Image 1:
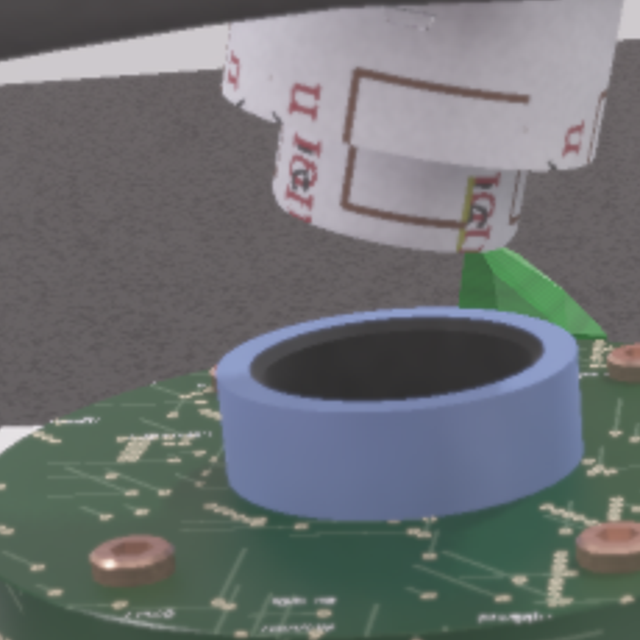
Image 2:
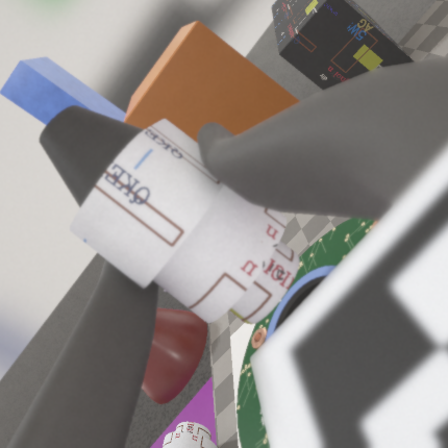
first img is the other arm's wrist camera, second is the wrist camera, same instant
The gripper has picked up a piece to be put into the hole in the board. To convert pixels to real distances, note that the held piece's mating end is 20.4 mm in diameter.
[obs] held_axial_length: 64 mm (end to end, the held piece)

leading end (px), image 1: [393, 219]
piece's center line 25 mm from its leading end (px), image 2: [188, 224]
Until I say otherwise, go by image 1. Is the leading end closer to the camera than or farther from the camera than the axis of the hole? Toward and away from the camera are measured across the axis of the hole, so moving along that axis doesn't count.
closer
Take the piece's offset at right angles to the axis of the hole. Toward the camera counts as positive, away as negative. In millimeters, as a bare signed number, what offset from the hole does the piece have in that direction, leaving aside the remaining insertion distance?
1.6
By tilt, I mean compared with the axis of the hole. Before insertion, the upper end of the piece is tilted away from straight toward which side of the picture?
Right
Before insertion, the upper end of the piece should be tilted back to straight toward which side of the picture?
Left
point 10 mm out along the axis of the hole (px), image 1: [387, 241]
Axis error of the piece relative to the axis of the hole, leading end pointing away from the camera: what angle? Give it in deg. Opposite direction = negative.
-1
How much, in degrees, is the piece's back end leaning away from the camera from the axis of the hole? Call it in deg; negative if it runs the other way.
+1
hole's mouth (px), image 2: [308, 321]
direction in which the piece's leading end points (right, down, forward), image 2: [0.79, 0.61, -0.04]
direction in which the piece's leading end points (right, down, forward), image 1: [-0.19, 0.91, 0.36]
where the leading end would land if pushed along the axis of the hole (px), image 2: [311, 315]
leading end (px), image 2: [272, 289]
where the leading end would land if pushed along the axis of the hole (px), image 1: [405, 361]
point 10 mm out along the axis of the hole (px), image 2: [276, 300]
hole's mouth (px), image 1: [397, 356]
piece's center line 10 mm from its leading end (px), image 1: [413, 99]
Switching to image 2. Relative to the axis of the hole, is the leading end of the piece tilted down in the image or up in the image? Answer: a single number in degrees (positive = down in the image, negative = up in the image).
+4
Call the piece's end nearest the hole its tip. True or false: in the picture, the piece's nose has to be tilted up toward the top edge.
True
